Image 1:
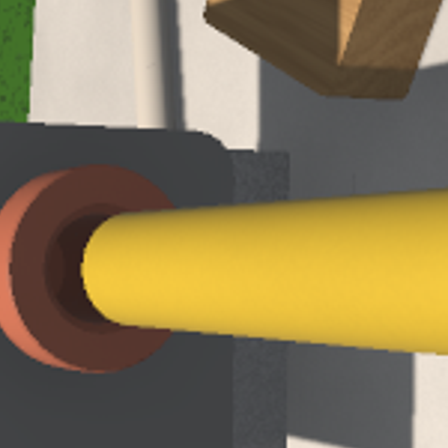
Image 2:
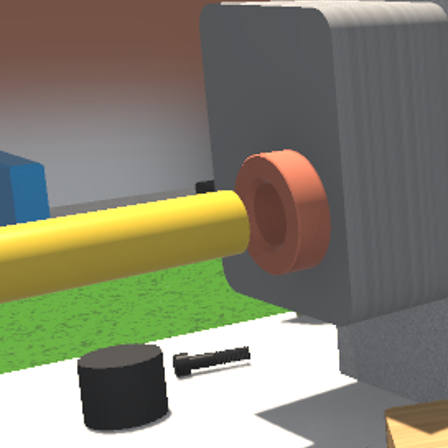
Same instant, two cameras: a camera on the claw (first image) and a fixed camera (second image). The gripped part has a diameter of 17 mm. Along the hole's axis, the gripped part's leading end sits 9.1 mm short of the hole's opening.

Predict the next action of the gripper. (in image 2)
It's lined up and straight, so slide it straight in.
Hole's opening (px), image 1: (103, 268)
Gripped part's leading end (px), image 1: (133, 268)
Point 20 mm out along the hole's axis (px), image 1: (171, 269)
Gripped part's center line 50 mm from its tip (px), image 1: (363, 270)
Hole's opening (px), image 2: (265, 215)
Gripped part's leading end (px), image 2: (232, 222)
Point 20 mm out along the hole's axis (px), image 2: (191, 228)
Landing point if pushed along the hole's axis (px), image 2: (265, 216)
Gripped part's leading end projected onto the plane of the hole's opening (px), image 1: (104, 268)
